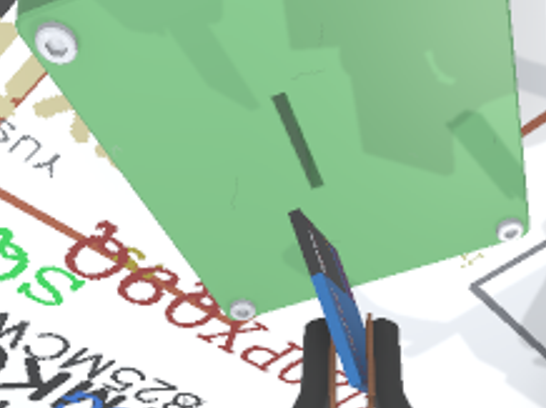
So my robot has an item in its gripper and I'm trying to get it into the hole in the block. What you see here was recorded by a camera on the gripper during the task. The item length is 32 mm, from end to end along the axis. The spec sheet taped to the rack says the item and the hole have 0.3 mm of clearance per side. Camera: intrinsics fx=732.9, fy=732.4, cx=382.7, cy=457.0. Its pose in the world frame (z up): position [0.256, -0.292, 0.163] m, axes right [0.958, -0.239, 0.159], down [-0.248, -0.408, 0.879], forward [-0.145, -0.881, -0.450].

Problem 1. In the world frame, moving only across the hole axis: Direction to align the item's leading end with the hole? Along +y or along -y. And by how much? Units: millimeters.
5 mm -y

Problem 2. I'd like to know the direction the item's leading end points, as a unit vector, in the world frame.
[-0.10, 0.39, -0.92]

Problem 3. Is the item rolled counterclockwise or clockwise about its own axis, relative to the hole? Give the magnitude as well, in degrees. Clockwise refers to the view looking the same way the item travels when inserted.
4° counterclockwise

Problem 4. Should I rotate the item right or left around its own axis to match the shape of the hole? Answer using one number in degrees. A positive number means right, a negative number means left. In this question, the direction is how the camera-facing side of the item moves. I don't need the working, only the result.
4

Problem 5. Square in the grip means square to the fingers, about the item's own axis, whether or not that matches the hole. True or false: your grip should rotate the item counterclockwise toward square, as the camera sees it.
False

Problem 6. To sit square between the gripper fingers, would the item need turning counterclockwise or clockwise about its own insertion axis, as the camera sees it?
Clockwise

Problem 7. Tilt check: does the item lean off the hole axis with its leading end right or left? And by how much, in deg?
10° left

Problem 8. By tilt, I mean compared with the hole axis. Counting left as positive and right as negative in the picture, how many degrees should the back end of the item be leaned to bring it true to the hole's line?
10°

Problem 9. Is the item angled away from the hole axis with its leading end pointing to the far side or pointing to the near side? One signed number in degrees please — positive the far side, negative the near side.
-21

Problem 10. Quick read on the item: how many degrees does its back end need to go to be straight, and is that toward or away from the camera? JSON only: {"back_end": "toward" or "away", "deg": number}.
{"back_end": "toward", "deg": 21}

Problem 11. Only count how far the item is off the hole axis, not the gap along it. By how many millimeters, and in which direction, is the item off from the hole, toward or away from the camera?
5 mm toward the camera

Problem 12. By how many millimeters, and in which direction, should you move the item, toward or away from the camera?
5 mm away from the camera

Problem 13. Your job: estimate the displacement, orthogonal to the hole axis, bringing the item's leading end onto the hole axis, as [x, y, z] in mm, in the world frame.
[-1.3, -5.1, 0.0]

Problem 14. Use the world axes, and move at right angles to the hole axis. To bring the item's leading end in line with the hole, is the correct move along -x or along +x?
-x

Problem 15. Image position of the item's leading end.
(314, 232)

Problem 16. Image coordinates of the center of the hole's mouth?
(299, 144)

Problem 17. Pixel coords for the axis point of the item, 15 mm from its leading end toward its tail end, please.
(340, 306)

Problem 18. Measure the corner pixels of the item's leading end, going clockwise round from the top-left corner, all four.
(287, 212), (298, 207), (336, 249), (327, 253)

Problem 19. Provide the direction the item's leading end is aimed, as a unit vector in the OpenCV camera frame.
[-0.33, -0.94, 0.09]

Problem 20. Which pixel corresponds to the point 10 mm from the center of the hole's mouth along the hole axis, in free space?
(304, 178)

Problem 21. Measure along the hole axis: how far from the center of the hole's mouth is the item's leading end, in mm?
30 mm

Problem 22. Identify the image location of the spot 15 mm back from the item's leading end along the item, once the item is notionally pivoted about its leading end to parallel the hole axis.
(324, 295)

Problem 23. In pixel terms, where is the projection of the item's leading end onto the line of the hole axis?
(316, 252)

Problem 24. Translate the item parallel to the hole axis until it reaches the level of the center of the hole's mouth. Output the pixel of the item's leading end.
(296, 123)
